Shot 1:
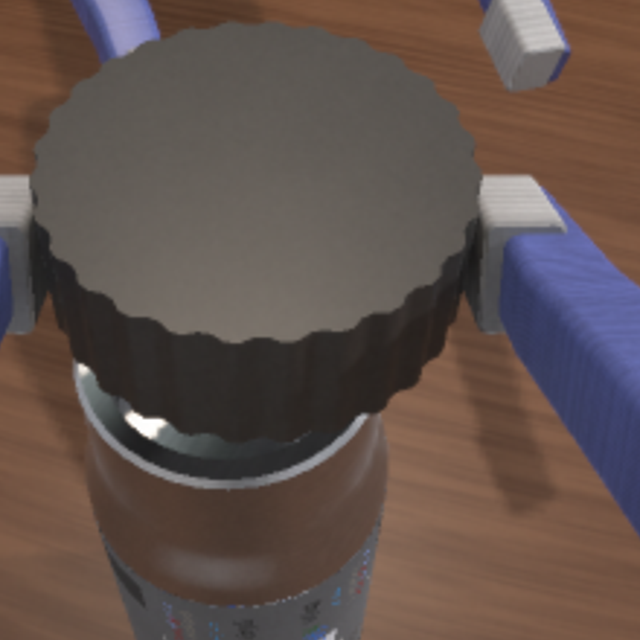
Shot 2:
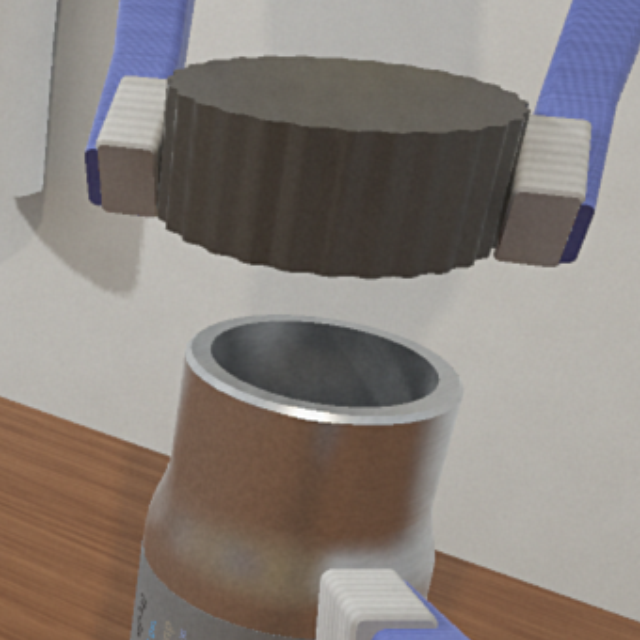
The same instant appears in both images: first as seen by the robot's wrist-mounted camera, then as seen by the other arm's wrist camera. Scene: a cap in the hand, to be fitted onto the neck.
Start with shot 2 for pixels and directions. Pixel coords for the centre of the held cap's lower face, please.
[322, 220]

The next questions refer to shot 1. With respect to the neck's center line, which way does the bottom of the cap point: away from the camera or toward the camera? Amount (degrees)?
2.5° toward

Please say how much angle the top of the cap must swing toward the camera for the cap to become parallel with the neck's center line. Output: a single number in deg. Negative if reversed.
+2.5

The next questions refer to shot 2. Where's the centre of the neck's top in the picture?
[323, 360]

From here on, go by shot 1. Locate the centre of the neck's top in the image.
[228, 345]

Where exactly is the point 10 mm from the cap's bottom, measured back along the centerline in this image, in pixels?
[255, 213]

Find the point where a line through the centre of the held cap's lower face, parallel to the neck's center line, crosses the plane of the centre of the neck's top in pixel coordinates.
[258, 360]

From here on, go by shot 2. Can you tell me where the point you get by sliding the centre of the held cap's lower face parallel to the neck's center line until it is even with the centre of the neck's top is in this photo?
[298, 350]

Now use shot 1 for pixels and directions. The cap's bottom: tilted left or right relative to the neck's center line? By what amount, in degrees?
1.3° left

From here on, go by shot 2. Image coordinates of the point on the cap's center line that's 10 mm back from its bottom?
[334, 152]

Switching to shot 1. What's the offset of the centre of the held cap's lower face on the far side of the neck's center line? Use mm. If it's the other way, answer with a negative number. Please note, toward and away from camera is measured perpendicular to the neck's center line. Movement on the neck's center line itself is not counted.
-2.7

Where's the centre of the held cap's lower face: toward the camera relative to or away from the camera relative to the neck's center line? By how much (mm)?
2.7 mm toward

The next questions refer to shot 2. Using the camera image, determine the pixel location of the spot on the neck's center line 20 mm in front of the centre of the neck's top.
[348, 234]

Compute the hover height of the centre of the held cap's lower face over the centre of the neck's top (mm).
20.8

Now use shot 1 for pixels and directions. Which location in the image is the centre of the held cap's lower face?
[255, 268]

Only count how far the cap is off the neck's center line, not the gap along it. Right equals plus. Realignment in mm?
-4.1 mm

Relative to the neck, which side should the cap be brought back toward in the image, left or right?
Left
